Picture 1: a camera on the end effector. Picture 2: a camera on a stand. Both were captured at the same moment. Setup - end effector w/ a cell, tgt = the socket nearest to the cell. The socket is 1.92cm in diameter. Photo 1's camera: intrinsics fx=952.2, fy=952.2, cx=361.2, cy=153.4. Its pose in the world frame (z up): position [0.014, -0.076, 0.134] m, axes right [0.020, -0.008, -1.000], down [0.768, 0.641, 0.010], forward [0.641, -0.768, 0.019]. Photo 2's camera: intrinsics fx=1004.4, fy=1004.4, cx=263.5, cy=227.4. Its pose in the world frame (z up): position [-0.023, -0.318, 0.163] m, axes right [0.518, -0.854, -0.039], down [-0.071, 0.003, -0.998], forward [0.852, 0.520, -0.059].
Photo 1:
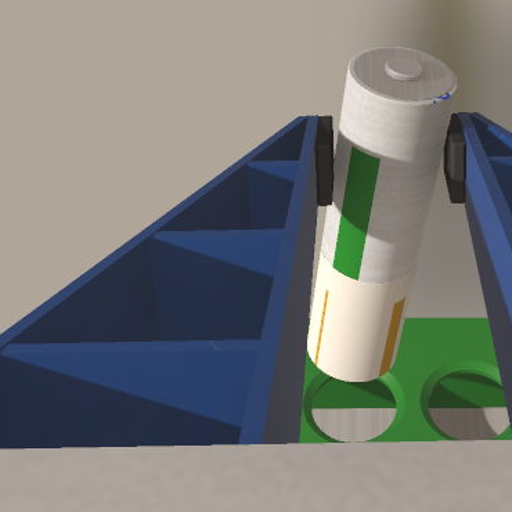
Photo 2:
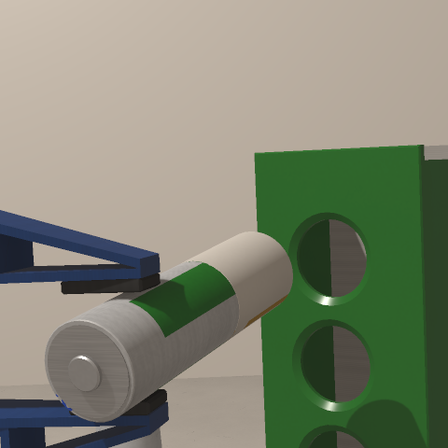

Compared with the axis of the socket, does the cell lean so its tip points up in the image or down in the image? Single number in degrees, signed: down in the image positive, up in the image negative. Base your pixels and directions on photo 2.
-9.8
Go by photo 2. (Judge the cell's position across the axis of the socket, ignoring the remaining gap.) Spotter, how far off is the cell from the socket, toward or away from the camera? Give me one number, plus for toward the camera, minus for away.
-5.1 mm
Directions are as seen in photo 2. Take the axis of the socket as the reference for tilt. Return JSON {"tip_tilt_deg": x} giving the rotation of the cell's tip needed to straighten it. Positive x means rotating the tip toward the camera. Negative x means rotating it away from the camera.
{"tip_tilt_deg": 3.2}
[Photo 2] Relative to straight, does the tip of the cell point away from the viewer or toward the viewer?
away
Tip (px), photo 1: (351, 348)
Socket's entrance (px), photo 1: (353, 401)
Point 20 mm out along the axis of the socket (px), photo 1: (351, 344)
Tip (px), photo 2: (256, 270)
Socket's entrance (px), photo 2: (328, 259)
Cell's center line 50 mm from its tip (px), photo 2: (135, 343)
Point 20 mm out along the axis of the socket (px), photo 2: (287, 267)
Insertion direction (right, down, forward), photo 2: [0.52, -0.07, 0.85]
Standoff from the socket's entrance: 25.2 mm
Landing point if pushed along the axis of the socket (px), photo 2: (310, 259)
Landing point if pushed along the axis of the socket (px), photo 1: (354, 421)
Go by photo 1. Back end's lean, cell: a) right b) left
a
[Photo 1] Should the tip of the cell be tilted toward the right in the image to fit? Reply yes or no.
yes
